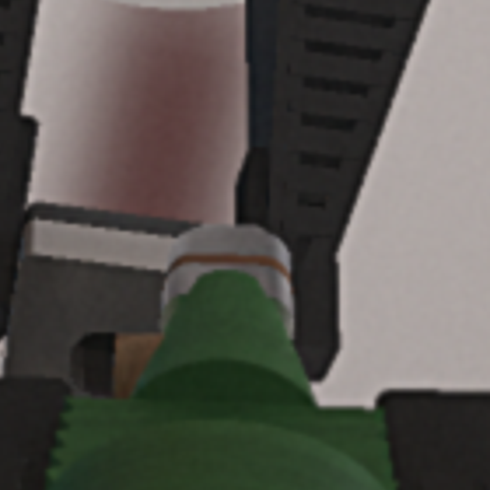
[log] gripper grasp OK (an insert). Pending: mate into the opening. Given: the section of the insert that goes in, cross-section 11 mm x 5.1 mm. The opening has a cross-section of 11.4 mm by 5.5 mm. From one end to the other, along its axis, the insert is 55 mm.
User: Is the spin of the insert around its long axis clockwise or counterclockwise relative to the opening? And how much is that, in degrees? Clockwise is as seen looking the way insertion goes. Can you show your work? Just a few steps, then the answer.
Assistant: Across its tip, its midline runs from (190, 242) to (268, 244)
Matched to the opening, that would run from (190, 236) to (267, 249)
So it's rolled about 8° counterclockwise
=> counterclockwise, 8 deg
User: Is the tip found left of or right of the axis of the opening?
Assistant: right
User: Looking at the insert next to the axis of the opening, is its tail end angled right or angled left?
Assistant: left
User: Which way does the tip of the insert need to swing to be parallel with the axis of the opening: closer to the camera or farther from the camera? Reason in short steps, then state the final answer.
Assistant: Tip at (229, 243)
30 mm back along its center line: (223, 412)
If it were straight, that would be at (276, 342)
The difference has a component of 49.7 px farther from the camera
At about 14.73 px/mm, that's 49.7 / 14.73 = 3.4 mm
Its tail end leans asin(3.4 / 30) = 7° that way, so its tip points closer to the camera
=> farther
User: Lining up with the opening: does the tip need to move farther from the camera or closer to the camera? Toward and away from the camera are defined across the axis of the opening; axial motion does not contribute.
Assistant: farther
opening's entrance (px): (129, 367)
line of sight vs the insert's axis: 22 deg
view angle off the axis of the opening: 17 deg
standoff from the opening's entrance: 3.0 mm
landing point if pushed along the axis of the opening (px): (225, 235)
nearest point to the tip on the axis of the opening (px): (131, 378)
